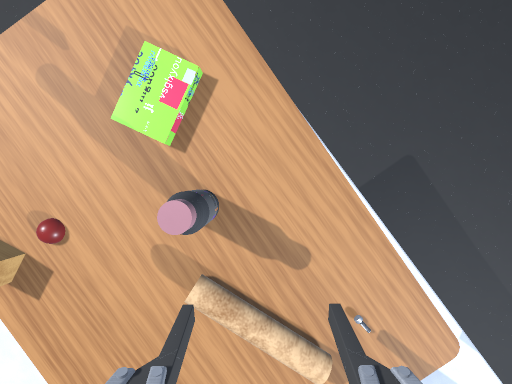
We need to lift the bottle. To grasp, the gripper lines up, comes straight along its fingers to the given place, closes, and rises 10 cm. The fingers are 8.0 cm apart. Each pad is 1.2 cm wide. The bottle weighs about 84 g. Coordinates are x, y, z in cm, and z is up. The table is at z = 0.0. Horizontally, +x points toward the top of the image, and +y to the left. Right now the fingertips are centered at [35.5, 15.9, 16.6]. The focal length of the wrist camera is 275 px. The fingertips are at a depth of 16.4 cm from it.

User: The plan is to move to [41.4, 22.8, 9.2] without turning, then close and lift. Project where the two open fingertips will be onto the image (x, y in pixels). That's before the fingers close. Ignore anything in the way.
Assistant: [134, 204] and [226, 202]

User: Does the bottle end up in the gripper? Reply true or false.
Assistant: true

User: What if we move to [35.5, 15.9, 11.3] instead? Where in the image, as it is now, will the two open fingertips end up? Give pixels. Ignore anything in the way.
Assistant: [210, 281] and [311, 280]

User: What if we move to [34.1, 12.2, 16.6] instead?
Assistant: [257, 335] and [392, 334]

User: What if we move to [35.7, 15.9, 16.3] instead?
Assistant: [195, 306] and [327, 305]

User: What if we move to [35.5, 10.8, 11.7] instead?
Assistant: [274, 283] and [379, 282]

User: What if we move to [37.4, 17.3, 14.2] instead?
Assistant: [182, 268] and [300, 267]

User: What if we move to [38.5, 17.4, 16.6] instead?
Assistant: [168, 263] and [303, 261]

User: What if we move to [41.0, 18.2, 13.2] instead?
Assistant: [172, 214] and [285, 213]

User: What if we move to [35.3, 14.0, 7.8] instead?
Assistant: [238, 269] and [325, 268]
